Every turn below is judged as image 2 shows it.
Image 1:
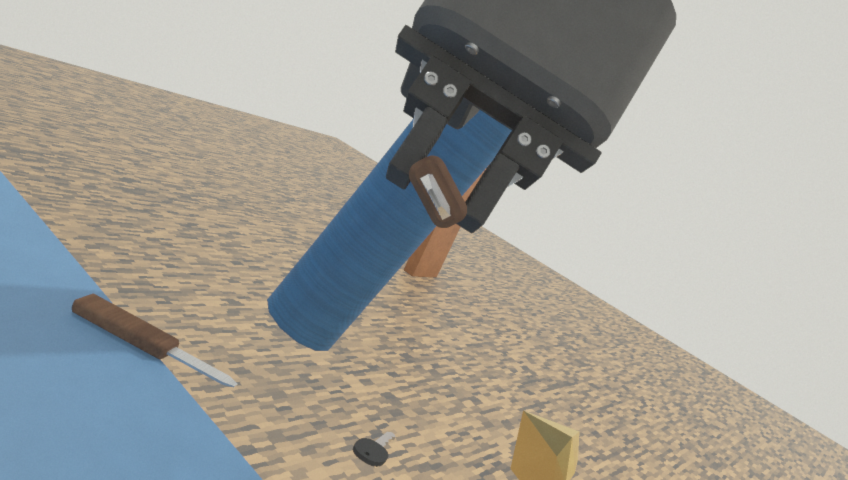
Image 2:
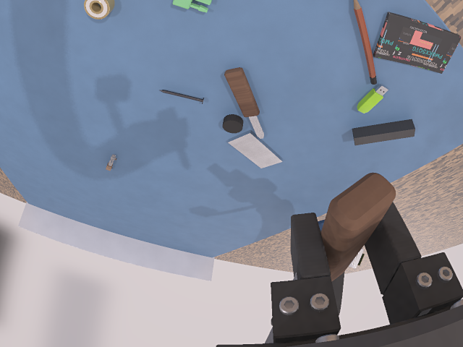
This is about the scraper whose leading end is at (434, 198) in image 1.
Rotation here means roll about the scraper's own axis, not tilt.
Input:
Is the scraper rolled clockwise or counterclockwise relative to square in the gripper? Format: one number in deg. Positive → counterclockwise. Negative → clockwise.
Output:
29

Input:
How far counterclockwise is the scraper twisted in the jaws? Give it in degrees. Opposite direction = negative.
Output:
29

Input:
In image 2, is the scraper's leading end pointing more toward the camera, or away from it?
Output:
away
